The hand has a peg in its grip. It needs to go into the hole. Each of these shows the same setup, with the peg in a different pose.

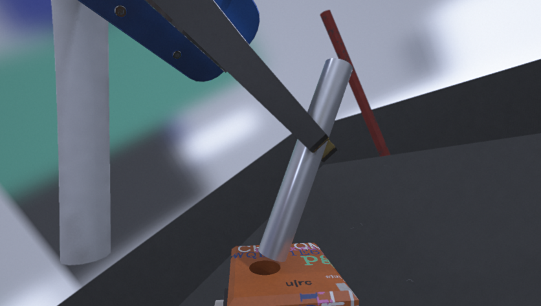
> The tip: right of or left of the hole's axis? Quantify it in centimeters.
right, 0.22 cm
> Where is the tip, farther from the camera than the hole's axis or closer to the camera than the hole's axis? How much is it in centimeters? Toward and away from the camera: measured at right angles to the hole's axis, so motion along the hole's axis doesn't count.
farther, 0.04 cm
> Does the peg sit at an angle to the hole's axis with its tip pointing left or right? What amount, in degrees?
left, 20°
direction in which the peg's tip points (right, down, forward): [-0.34, 0.94, -0.06]

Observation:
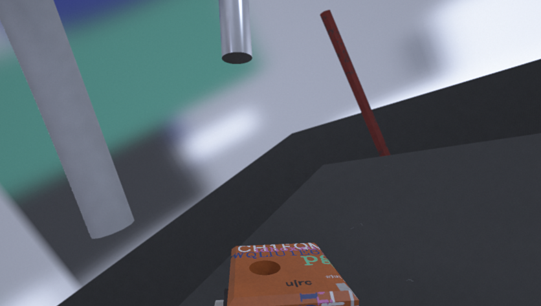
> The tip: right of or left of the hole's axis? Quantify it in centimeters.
left, 0.80 cm
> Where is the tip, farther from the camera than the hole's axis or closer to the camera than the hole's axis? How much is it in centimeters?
farther, 0.10 cm
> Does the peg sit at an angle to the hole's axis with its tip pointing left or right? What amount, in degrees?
right, 3°
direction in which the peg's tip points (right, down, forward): [0.06, 1.00, -0.03]

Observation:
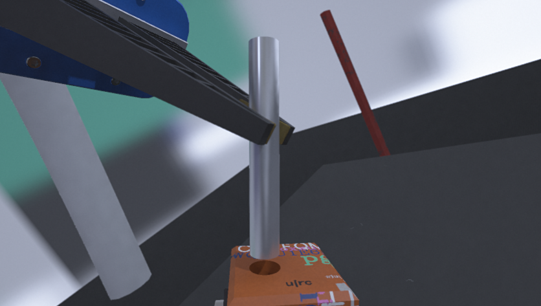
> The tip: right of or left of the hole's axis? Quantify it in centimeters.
0.00 cm
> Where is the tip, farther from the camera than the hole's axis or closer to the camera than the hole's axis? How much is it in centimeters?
0.00 cm
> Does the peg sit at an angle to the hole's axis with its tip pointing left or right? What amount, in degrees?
0°
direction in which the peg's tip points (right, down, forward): [0.00, 1.00, 0.04]

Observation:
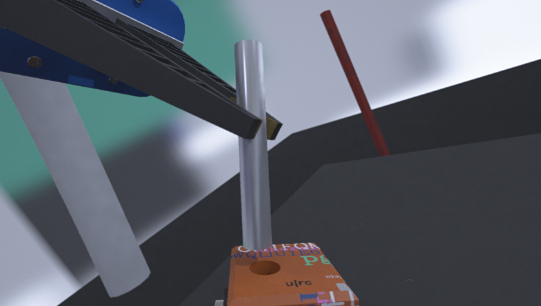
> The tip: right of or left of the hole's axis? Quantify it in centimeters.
left, 0.22 cm
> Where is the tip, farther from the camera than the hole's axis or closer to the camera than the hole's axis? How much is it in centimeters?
farther, 0.26 cm
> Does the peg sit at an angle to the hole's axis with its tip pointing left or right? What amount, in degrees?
right, 2°
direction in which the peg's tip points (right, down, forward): [0.05, 1.00, -0.02]

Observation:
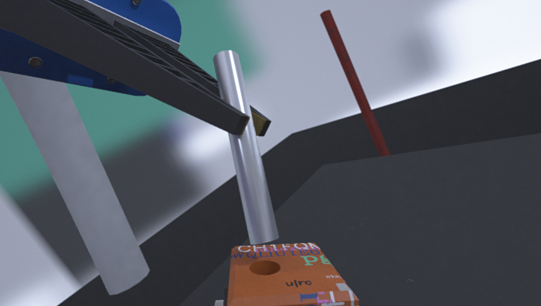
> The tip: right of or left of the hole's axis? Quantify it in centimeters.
0.00 cm
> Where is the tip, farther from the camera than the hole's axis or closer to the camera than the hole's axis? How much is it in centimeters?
farther, 0.14 cm
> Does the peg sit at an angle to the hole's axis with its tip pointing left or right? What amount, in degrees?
right, 12°
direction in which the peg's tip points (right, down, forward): [0.22, 0.96, -0.17]

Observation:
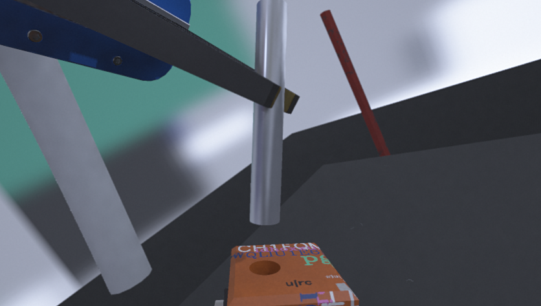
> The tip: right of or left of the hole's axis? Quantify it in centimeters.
0.00 cm
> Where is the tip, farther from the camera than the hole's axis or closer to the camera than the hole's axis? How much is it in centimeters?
closer, 0.02 cm
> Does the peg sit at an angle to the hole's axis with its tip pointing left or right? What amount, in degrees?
left, 2°
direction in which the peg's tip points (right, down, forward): [-0.04, 1.00, 0.05]

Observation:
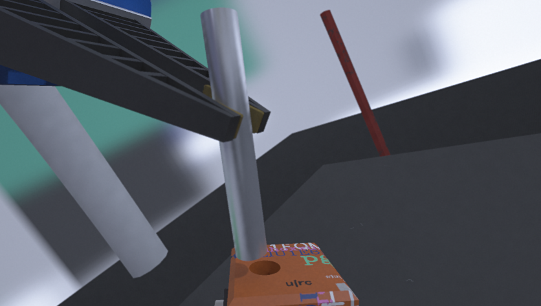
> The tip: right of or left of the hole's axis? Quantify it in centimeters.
left, 0.40 cm
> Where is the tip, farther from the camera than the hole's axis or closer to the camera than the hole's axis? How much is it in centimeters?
closer, 0.51 cm
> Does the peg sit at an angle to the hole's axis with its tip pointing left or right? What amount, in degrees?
right, 7°
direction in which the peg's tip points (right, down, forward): [0.11, 0.98, 0.17]

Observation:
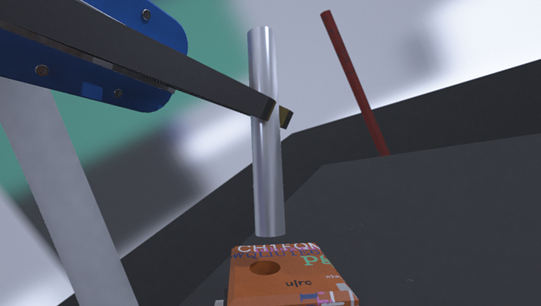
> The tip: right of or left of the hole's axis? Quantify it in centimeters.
right, 0.18 cm
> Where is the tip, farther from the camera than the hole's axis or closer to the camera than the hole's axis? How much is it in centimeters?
closer, 0.09 cm
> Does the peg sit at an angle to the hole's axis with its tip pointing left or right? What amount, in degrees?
right, 2°
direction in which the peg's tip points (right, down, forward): [0.05, 0.99, -0.10]
